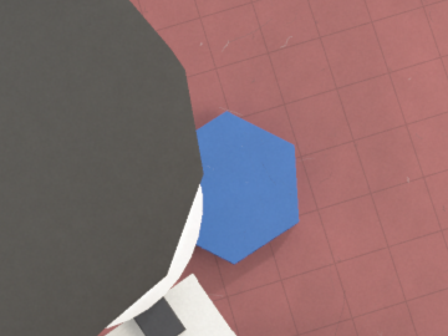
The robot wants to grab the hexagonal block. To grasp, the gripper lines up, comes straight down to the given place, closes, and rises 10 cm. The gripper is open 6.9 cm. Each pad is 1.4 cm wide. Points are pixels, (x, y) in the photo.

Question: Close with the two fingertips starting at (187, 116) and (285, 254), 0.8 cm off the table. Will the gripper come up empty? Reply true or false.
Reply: false
